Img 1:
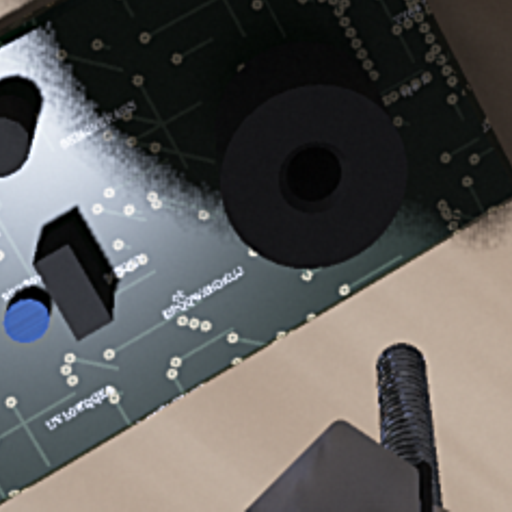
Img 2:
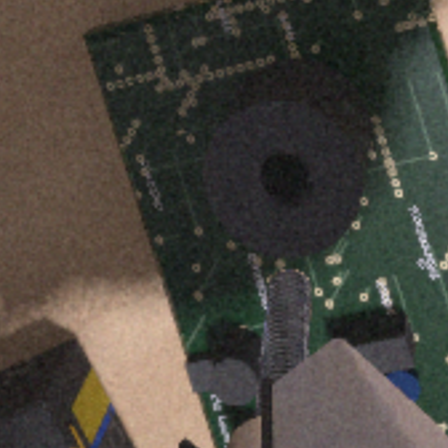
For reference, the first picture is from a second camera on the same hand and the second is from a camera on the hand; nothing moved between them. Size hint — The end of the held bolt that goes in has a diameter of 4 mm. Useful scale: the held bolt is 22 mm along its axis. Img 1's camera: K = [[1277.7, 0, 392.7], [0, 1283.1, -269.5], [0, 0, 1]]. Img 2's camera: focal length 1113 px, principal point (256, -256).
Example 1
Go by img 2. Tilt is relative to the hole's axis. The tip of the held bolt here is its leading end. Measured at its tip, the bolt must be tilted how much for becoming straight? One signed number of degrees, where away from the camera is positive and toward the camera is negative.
+6.3°
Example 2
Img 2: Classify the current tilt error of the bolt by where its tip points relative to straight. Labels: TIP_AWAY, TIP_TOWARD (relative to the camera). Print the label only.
TIP_TOWARD
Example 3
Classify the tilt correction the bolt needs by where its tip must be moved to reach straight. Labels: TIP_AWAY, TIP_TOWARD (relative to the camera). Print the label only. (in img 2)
TIP_AWAY
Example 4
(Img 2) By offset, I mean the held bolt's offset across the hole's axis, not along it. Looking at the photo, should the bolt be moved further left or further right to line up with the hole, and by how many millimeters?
Further left, 3.7 mm
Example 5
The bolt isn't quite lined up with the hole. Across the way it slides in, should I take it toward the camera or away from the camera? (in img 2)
away
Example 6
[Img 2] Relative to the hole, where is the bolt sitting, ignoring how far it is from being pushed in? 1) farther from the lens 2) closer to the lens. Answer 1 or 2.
2
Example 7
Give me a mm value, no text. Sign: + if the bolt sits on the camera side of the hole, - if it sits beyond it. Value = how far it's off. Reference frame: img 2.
4.1
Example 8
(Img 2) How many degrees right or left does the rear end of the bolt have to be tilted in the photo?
7.1° left.
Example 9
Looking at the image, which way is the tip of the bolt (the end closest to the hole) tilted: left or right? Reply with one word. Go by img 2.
left
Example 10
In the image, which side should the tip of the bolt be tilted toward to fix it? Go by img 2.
Right
